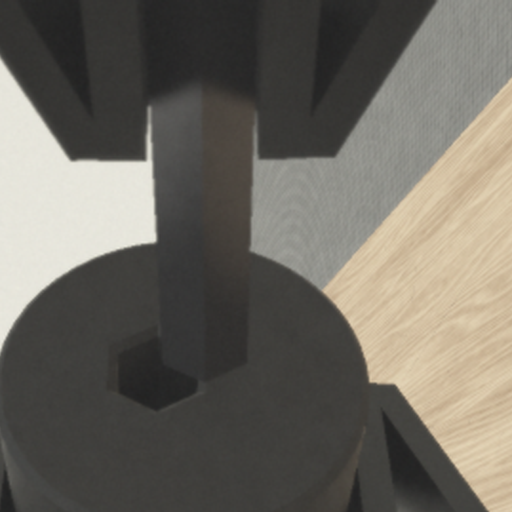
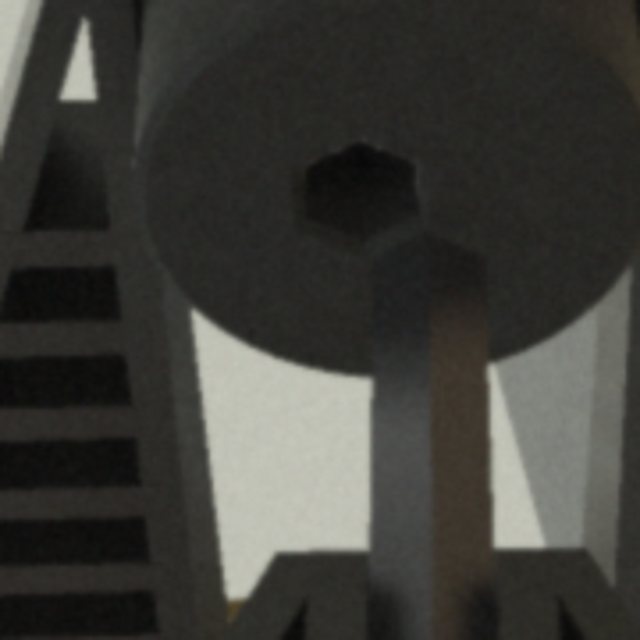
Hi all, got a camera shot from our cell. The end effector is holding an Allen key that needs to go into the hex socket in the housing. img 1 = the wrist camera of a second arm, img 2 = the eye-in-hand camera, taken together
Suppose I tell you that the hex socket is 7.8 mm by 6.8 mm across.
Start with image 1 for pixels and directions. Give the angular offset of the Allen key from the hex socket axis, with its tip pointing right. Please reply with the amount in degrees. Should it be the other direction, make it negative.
1

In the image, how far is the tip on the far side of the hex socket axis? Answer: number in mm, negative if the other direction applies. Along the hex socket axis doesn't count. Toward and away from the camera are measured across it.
-1.8

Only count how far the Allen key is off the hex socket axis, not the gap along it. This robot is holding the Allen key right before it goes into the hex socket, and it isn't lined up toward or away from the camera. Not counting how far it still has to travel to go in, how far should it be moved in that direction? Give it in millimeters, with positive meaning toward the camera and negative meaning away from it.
-1.8 mm

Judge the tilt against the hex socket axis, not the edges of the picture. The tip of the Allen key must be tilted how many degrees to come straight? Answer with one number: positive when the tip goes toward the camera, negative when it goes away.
-3°

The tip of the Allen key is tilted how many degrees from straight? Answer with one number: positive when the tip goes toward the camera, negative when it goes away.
+3°
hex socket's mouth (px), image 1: x=157, y=368
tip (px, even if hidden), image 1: x=204, y=349
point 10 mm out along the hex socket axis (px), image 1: x=155, y=287
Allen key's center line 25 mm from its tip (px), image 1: x=201, y=82
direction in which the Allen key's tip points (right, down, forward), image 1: [0.02, 0.59, 0.81]
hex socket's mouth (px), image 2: x=361, y=199
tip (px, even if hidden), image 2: x=429, y=277
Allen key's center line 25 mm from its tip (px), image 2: x=432, y=604
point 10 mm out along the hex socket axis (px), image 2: x=364, y=321
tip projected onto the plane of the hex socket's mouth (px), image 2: x=426, y=220
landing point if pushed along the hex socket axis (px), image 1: x=203, y=386

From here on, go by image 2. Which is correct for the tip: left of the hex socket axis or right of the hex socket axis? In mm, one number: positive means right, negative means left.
3.8

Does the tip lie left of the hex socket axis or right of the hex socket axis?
right
